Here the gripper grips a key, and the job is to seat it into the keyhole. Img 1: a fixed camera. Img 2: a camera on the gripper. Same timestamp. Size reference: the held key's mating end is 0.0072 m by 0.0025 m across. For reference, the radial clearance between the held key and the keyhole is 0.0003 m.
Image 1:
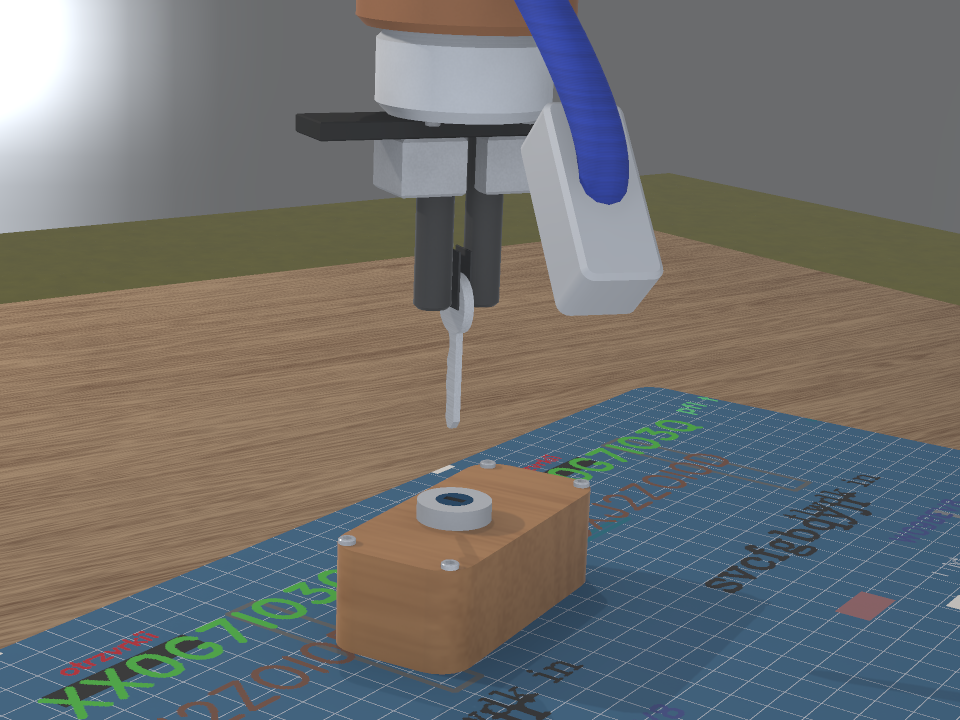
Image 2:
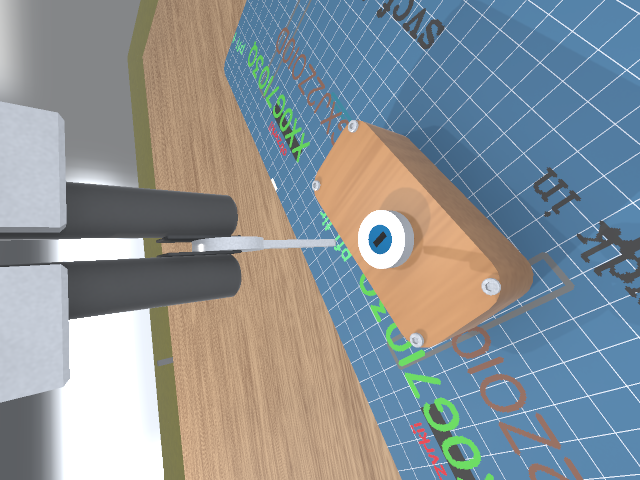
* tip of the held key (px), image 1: [451, 427]
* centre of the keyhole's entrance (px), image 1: [454, 499]
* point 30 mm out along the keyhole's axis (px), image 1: [457, 416]
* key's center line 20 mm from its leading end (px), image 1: [453, 370]
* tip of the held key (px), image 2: [334, 242]
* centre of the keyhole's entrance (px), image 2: [379, 239]
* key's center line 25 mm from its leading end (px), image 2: [280, 244]
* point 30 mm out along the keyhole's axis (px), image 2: [329, 240]
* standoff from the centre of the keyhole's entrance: 25.3 mm
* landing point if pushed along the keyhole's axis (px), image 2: [375, 241]
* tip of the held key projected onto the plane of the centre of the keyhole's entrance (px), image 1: [449, 497]
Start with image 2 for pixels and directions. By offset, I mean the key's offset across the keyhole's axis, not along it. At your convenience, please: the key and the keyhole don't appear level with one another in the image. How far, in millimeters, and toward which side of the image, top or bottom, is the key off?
Toward the bottom, 1.0 mm
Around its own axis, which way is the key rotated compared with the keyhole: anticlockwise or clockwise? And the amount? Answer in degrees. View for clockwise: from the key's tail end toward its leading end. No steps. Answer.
36° clockwise
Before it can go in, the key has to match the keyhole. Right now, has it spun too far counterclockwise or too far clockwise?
clockwise
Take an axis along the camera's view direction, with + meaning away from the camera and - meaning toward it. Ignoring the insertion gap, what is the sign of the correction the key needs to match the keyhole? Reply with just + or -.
-
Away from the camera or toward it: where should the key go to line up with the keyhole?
Toward it
